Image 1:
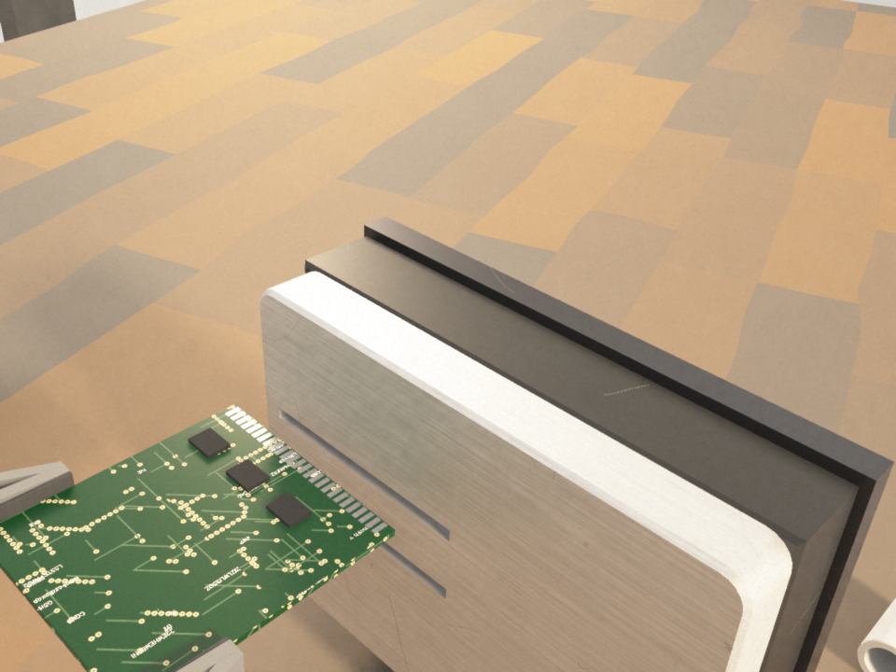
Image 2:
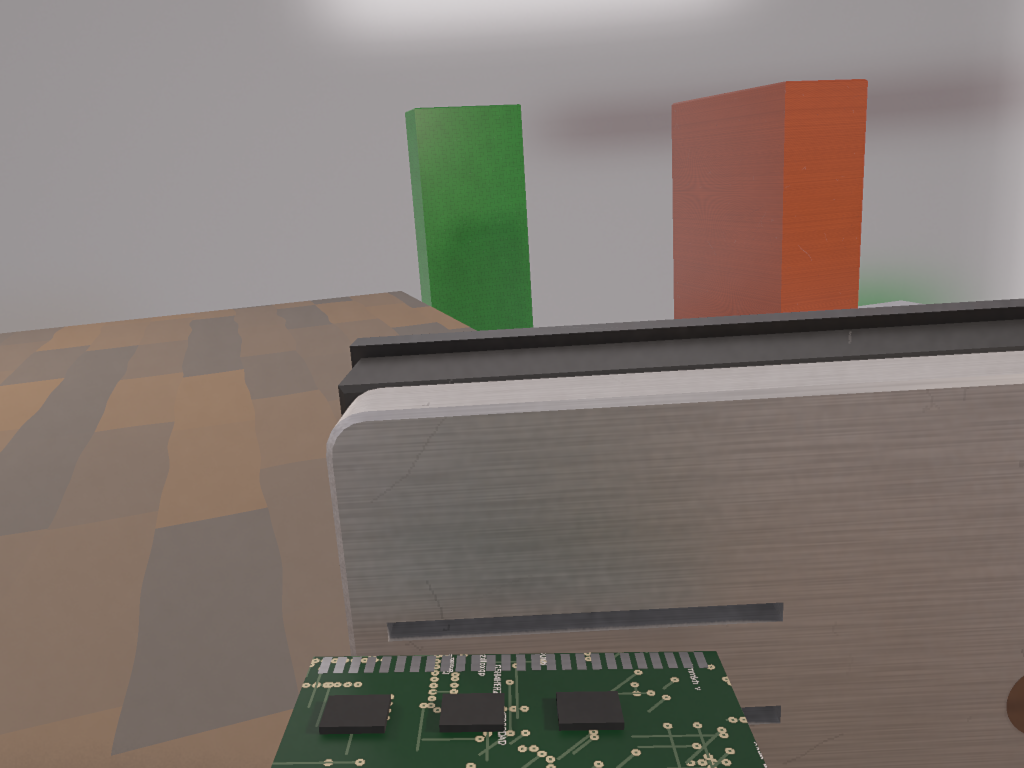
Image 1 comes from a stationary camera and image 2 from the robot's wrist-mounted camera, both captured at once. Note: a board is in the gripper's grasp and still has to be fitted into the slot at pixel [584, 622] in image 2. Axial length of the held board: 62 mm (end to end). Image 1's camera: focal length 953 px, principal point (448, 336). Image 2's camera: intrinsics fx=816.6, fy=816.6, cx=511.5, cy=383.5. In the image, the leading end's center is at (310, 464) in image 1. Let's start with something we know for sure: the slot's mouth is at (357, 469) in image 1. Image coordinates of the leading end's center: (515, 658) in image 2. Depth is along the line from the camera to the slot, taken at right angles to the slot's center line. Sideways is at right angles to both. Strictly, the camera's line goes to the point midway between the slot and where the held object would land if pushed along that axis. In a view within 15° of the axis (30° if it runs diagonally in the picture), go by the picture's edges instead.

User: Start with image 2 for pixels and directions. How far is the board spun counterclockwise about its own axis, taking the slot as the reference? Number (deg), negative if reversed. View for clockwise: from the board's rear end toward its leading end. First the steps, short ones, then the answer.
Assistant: Across its leading end, its midline runs from (319, 660) to (710, 655)
Matched to the slot, that would run from (320, 669) to (710, 646)
So it's rolled about 3° clockwise
Answer: -3
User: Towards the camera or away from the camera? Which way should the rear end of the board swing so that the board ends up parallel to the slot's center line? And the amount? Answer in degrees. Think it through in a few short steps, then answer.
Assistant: If it were straight, the board would be seen about 33° from end-on
It's seen about 34° from end-on
Its rear end leans 34 - 33 = 1° away from the camera, so its leading end points towards the camera
Answer: 1° towards
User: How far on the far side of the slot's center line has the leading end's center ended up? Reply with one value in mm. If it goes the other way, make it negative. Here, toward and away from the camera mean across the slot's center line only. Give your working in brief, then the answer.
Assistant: Image 2: leading end at (515, 658), slot at (584, 622)
Image 1: leading end at (310, 464), slot at (357, 469)
Let g be the gap along the axis, d the offset away from image 2's camera, and s the offset to the right in image 2
s ≈ -9.9 mm
In image 2 it looks 3.5 mm out along the axis: 0.52 g + 0.85 d + 0.07 s = 3.5
In image 1 it looks 8.5 mm out along the axis: 0.87 g + 0.37 d - 0.34 s = 8.5
Solving: g = 5.1 mm, d = 1.8 mm
Answer: 1.8
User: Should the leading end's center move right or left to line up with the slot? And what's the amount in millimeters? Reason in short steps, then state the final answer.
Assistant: Leading end at (515, 658), slot at (584, 622)
Gap along the axis ≈ 5.3 mm
Pushed straight in, it lands at (515, 636)
Its miss has a component of 69.7 px left
Scale that way ≈ 7.05 px/mm
Offset = 69.7 / 7.05 = 9.9 mm
Answer: 9.9 mm right
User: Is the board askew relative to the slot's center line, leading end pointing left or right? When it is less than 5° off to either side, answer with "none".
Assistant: none
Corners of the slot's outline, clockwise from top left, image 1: (278, 407), (449, 530), (449, 541), (279, 417)
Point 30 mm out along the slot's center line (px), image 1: (243, 536)
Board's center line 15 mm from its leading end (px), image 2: (517, 732)
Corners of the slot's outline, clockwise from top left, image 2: (386, 622), (783, 602), (783, 621), (388, 641)
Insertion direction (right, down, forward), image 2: [0.01, -0.25, 0.97]
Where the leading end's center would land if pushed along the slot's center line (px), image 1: (328, 454)
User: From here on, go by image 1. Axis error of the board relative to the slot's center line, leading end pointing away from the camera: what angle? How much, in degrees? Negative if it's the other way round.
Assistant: 0
